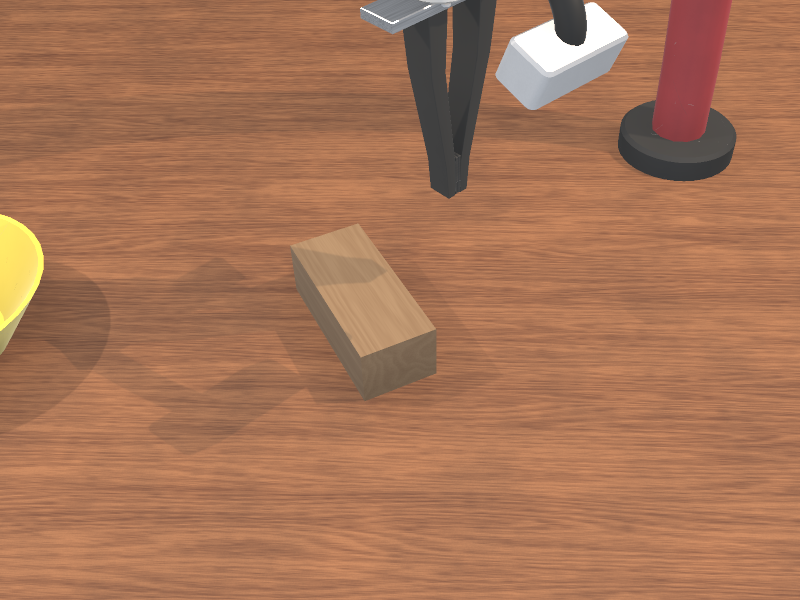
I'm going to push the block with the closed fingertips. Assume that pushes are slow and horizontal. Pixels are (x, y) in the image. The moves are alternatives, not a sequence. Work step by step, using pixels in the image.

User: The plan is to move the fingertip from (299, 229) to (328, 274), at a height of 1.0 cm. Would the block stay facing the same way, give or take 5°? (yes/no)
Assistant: Center of mass: (361, 307)
Looking along the push, its line passes 0.3 cm right of the center of mass.
That leaves almost no lever to turn it.
Answer: yes

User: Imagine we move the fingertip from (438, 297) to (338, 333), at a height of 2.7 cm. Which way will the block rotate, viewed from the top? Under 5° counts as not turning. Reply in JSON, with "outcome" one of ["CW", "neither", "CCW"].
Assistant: Center of mass: (361, 307)
Looking along the push, its line passes 2.2 cm left of the center of mass.
Pushing on the left turns it clockwise.
Answer: {"outcome": "CW"}

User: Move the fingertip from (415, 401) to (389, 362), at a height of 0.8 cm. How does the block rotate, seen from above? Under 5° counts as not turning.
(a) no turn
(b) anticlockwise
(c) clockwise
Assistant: Center of mass: (361, 307)
The line of the push goes through the center of mass.
That leaves almost no lever to turn it.
Answer: a

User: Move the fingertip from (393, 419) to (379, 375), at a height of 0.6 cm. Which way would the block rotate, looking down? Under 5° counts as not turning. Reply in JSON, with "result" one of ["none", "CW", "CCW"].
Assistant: Center of mass: (361, 307)
The line of the push goes through the center of mass.
That leaves almost no lever to turn it.
Answer: {"result": "none"}

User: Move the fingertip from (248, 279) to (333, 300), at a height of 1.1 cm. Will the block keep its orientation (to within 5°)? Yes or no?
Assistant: Center of mass: (361, 307)
Looking along the push, its line passes 0.9 cm left of the center of mass.
Pushing on the left turns it clockwise.
Answer: No

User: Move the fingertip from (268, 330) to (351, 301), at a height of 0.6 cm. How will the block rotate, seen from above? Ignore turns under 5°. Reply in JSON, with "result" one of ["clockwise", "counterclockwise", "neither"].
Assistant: Center of mass: (361, 307)
Looking along the push, its line passes 2.2 cm left of the center of mass.
Pushing on the left turns it clockwise.
Answer: {"result": "clockwise"}

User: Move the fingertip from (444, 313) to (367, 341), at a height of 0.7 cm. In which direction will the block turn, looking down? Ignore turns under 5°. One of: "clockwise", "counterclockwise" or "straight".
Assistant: Center of mass: (361, 307)
Looking along the push, its line passes 1.8 cm left of the center of mass.
Pushing on the left turns it clockwise.
Answer: clockwise

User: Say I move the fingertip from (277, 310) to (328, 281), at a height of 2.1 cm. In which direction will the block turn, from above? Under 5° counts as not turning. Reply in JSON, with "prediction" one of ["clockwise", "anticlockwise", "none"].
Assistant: Center of mass: (361, 307)
Looking along the push, its line passes 3.3 cm left of the center of mass.
Pushing on the left turns it clockwise.
Answer: {"prediction": "clockwise"}
